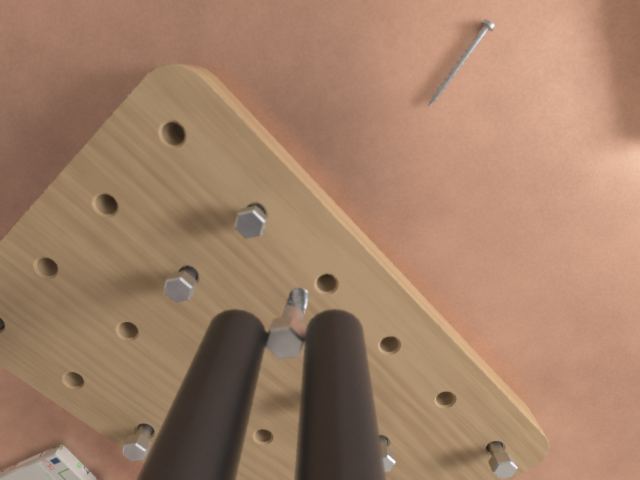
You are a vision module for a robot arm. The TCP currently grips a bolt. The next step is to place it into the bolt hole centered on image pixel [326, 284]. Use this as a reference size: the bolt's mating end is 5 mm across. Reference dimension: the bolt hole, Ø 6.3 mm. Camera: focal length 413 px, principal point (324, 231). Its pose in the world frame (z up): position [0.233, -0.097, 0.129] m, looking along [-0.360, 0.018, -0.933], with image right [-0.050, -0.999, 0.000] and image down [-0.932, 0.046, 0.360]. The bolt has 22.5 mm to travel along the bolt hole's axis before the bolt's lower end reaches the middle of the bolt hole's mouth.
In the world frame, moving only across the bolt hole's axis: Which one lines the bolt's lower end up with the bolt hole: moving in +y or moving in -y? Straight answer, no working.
-y
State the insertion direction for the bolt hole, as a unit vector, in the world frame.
[0.00, 0.00, -1.00]
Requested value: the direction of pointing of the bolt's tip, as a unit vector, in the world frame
[-0.01, -0.10, -1.00]
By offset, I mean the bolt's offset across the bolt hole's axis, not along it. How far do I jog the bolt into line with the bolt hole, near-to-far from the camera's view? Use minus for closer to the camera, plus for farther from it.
+9 mm
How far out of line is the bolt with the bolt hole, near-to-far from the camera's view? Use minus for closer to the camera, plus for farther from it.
-9 mm
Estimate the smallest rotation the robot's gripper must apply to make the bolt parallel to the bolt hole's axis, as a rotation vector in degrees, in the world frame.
[6, 0, 0]
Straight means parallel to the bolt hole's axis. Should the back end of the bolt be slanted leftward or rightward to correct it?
It should be slanted rightward.
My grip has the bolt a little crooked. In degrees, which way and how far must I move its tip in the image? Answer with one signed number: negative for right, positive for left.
6°
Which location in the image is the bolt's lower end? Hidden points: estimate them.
(299, 295)
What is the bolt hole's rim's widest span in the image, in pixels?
20 px
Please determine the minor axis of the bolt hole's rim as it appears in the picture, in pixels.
18 px
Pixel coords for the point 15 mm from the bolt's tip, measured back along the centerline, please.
(288, 328)
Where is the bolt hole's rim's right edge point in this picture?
(336, 284)
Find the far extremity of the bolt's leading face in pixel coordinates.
(299, 303)
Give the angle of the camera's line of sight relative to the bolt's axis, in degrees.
31 degrees
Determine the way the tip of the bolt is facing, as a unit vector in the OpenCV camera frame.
[0.10, -0.36, 0.93]
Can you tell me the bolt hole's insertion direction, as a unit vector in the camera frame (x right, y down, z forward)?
[0.00, -0.36, 0.93]
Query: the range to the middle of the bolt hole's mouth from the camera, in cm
13.1 cm
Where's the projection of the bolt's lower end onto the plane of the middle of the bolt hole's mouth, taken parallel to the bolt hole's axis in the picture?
(303, 258)
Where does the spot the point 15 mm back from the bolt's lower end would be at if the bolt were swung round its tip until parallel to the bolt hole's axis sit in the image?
(295, 329)
